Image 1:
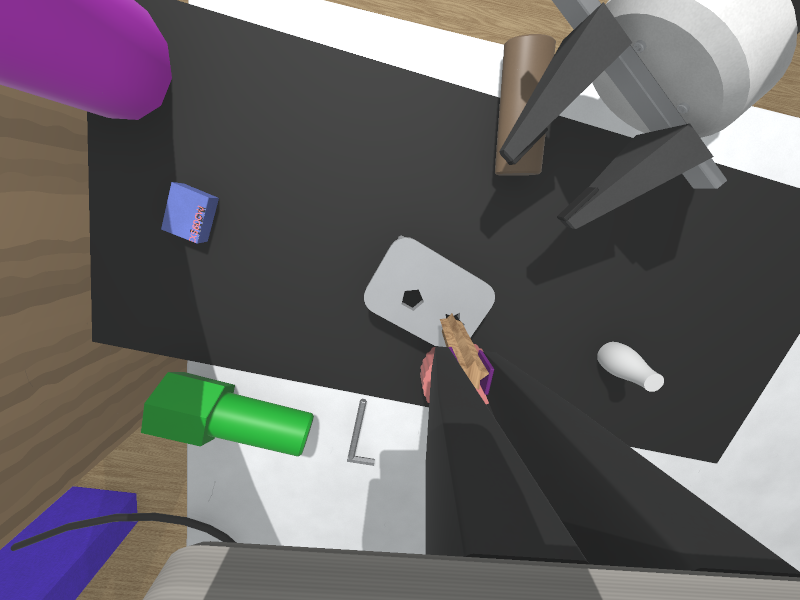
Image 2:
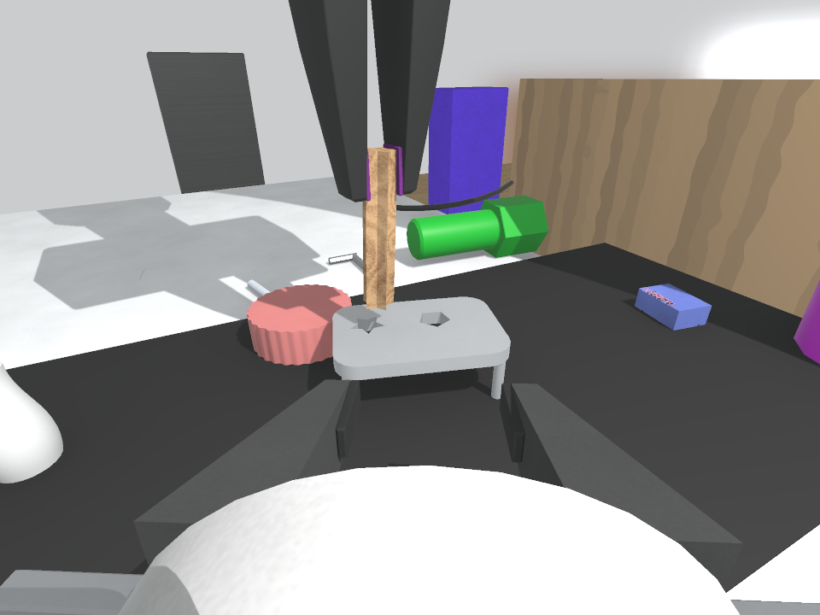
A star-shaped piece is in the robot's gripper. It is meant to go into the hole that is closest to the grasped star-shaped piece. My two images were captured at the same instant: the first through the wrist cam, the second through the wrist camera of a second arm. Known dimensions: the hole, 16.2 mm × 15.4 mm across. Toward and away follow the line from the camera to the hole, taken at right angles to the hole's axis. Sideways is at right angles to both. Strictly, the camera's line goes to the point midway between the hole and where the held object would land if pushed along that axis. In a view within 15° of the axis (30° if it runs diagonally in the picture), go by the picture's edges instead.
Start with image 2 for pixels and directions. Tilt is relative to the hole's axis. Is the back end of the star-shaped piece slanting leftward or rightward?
It slants rightward.
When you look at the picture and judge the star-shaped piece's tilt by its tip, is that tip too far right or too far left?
The tip is too far left.
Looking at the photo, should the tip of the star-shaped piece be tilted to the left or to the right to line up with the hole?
To the right.
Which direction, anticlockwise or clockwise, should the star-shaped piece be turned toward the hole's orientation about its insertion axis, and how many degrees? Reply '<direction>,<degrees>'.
clockwise,23
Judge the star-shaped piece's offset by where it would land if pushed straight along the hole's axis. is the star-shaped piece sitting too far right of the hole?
yes
